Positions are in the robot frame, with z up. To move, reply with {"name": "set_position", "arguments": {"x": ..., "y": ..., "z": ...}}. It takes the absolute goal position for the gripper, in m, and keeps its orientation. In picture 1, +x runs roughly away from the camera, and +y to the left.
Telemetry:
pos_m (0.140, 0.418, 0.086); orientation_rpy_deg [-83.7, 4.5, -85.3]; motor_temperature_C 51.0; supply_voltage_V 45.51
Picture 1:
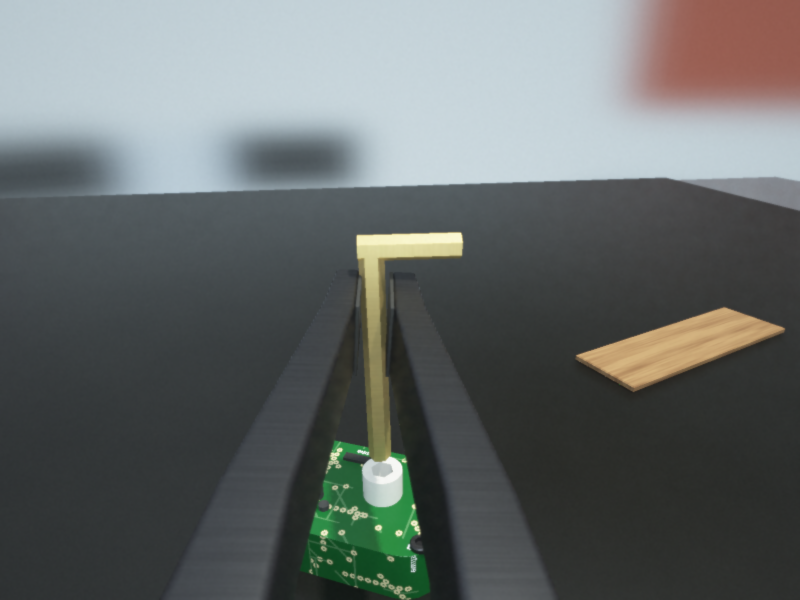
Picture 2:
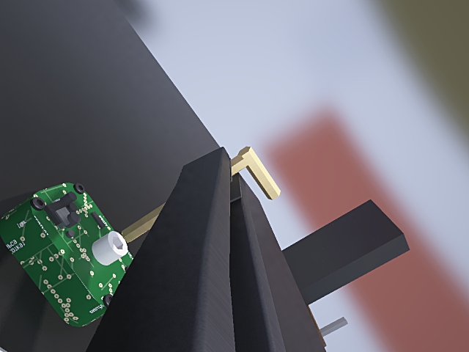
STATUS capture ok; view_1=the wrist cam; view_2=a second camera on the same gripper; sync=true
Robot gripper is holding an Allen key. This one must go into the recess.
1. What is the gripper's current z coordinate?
0.086
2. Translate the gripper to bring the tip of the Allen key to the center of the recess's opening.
{"name": "set_position", "arguments": {"x": 0.140, "y": 0.417, "z": 0.081}}
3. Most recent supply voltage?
45.51 V
